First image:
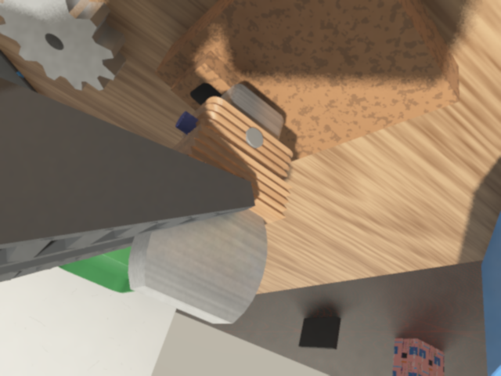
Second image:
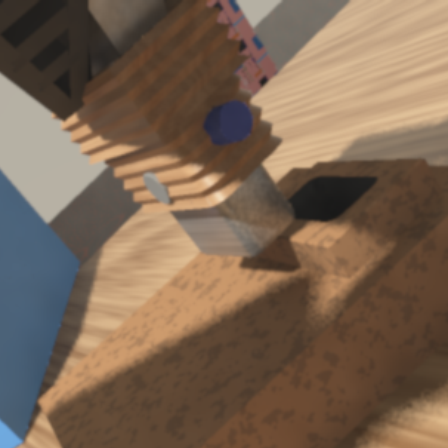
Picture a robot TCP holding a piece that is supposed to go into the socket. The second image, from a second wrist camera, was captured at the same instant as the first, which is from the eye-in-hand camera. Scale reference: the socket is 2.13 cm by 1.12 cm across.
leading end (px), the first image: (253, 107)
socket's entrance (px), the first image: (219, 107)
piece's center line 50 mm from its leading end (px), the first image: (205, 243)
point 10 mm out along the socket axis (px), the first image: (210, 128)
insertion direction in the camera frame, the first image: [0.27, -0.82, 0.50]
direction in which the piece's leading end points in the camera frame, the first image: [0.25, -0.83, 0.50]
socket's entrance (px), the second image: (322, 197)
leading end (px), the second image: (247, 235)
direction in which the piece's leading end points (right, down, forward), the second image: [0.62, 0.69, 0.38]
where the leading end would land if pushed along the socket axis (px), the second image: (253, 244)
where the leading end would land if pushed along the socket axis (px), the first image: (254, 103)
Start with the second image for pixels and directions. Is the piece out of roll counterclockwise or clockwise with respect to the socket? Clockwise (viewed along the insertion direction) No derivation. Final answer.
counterclockwise
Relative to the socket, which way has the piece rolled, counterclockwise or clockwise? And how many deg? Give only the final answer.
counterclockwise, 7°
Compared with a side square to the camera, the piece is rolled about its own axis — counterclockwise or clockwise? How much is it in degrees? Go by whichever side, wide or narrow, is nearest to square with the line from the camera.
counterclockwise, 24°
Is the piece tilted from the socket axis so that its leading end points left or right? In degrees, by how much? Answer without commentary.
right, 1°
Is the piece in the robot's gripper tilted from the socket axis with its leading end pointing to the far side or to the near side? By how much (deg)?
0°
